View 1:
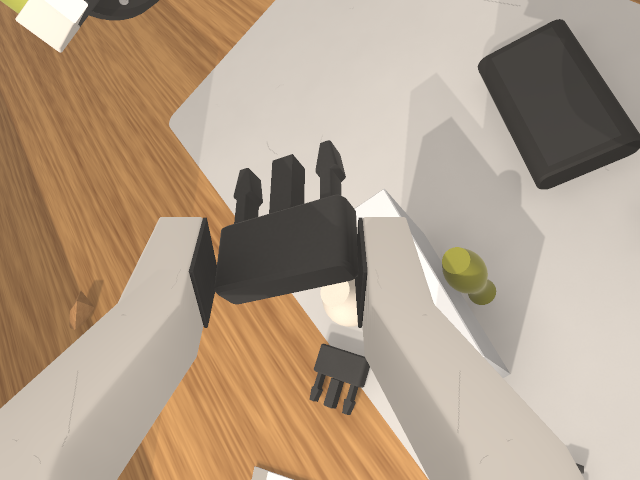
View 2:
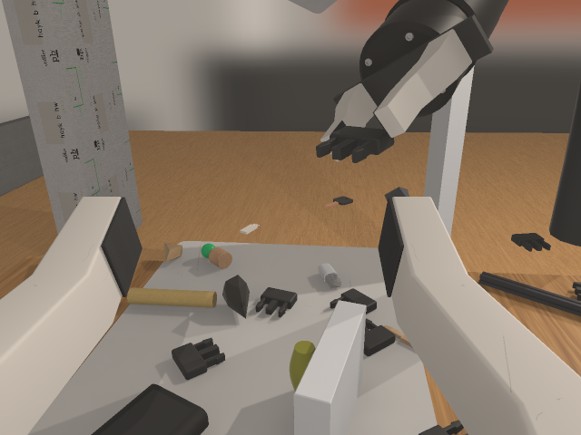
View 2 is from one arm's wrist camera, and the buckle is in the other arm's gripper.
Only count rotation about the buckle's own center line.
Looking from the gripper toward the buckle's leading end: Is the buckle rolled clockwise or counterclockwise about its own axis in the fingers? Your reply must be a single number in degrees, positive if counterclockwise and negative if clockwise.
26
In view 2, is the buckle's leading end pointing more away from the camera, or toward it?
toward
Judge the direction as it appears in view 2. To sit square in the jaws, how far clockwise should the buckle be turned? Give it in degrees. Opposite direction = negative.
-26
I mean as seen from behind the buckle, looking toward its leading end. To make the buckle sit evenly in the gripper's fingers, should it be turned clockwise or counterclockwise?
clockwise
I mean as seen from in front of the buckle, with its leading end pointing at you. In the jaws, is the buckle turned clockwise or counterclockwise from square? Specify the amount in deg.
clockwise, 26°
